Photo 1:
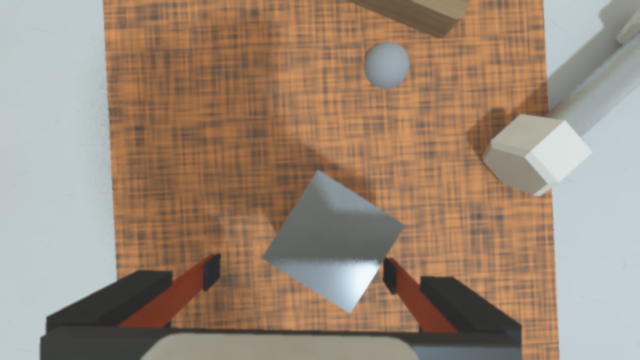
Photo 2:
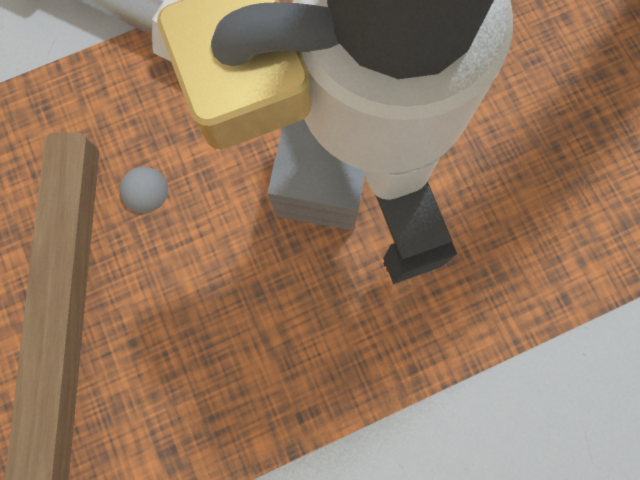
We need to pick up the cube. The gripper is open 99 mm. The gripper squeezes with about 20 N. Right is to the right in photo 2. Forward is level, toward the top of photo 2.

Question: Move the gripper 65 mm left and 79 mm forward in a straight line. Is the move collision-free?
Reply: No
